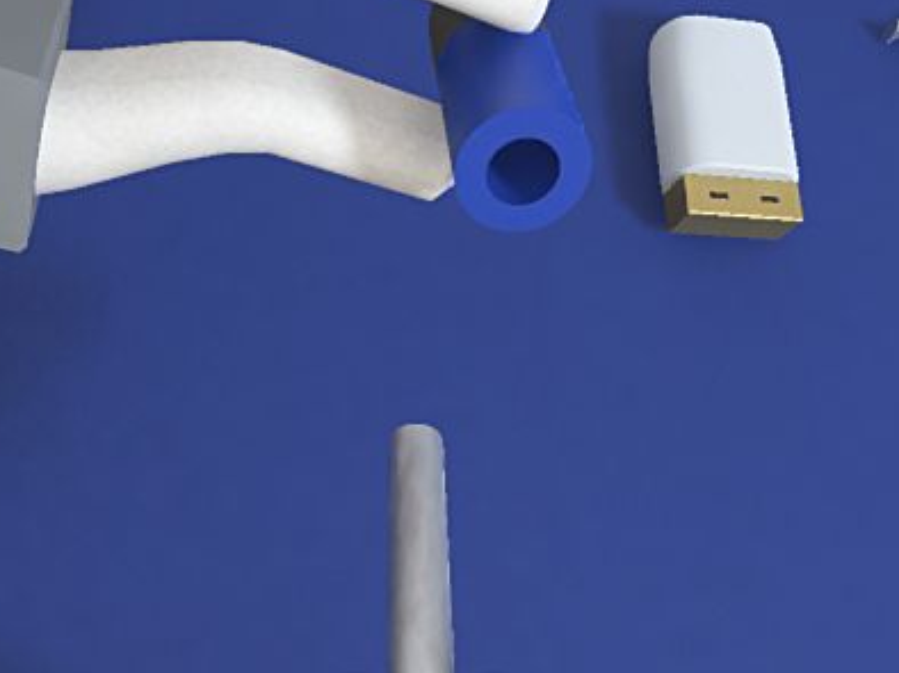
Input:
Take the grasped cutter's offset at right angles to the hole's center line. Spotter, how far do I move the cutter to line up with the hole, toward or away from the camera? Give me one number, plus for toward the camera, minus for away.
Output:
+29.3 mm

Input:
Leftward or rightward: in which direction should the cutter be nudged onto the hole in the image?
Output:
Rightward

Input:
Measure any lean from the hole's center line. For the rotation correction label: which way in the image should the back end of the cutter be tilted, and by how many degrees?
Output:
Right, 3°

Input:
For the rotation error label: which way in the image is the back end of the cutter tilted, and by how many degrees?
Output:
Left, 3°

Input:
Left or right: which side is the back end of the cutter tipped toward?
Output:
Left
